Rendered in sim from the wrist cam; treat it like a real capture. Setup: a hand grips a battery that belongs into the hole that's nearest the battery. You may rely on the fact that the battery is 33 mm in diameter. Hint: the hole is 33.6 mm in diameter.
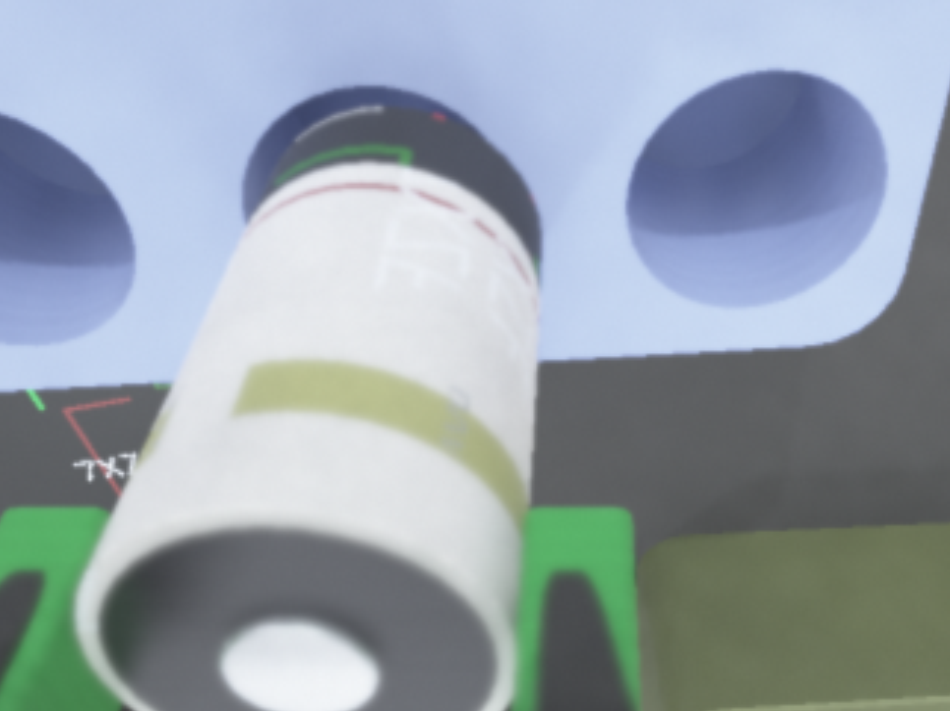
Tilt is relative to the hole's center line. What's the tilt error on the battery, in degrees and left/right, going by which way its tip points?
5° right
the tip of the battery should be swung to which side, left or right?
left
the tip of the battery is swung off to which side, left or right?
right
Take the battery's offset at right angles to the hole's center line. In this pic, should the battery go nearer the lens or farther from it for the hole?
Farther
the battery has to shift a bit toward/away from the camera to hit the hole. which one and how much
away, 1.5 mm
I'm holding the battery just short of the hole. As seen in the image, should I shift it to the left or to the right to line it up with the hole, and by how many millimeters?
To the left, 3.0 mm
